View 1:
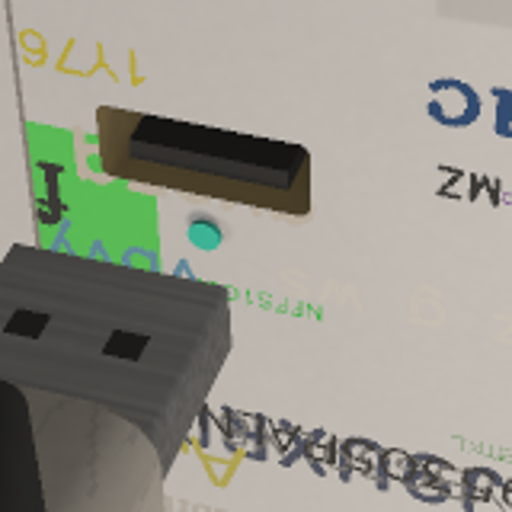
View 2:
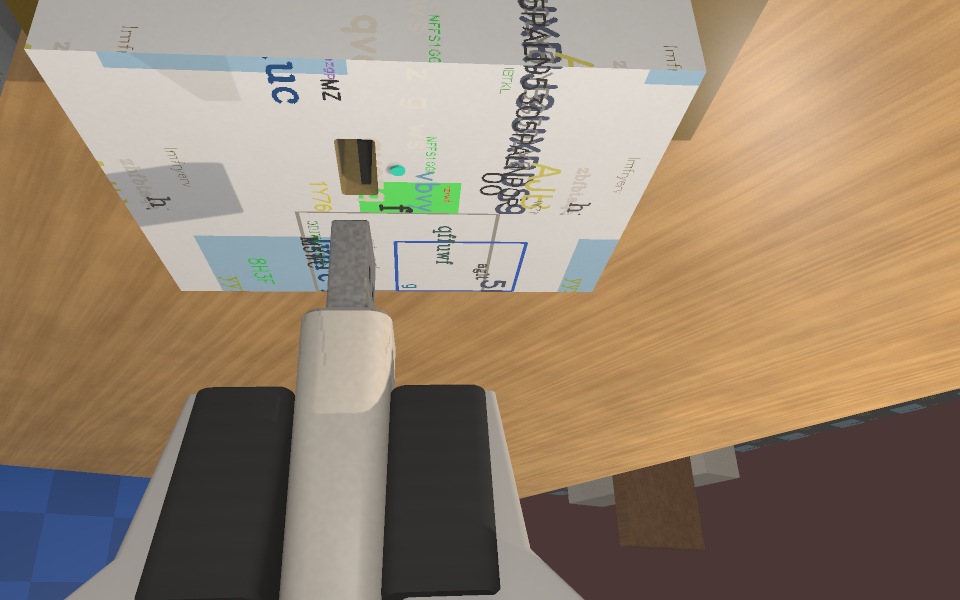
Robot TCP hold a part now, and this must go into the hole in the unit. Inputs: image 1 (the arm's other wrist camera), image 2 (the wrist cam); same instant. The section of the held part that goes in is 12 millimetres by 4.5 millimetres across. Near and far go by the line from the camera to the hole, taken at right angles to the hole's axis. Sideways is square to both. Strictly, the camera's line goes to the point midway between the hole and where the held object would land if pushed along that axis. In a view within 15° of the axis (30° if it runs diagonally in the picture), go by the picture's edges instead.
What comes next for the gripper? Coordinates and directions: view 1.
It's lined up and straight, so guide it straight in.
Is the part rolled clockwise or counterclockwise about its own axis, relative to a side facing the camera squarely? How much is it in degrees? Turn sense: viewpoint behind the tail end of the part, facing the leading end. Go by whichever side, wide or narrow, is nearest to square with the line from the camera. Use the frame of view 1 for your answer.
26° counterclockwise
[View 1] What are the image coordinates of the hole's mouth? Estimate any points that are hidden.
[202, 160]
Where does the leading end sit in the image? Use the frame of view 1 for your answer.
[123, 293]
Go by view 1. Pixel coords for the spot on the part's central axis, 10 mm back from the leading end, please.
[45, 426]
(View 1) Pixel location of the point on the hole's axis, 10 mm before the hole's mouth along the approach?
[137, 275]
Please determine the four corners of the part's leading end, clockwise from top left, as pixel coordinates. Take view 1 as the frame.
[13, 239], [229, 283], [233, 347], [23, 302]
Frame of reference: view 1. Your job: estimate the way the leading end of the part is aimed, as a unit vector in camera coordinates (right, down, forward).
[0.33, -0.65, 0.69]
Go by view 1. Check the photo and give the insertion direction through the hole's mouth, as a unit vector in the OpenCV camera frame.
[0.33, -0.66, 0.68]
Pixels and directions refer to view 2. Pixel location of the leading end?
[354, 243]
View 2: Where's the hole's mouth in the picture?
[357, 168]
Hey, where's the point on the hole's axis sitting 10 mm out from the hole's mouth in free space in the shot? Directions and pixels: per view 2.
[354, 233]
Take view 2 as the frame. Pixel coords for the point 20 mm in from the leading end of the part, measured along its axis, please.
[347, 394]
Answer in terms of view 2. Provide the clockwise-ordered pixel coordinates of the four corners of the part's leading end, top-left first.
[331, 218], [369, 219], [375, 265], [342, 265]
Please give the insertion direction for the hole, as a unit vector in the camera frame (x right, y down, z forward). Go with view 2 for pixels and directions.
[-0.04, -0.90, 0.43]
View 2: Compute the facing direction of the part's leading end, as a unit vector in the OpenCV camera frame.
[-0.03, -0.91, 0.42]
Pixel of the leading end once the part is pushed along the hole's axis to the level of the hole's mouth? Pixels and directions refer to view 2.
[357, 169]
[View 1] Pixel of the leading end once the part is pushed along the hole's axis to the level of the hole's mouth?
[199, 160]
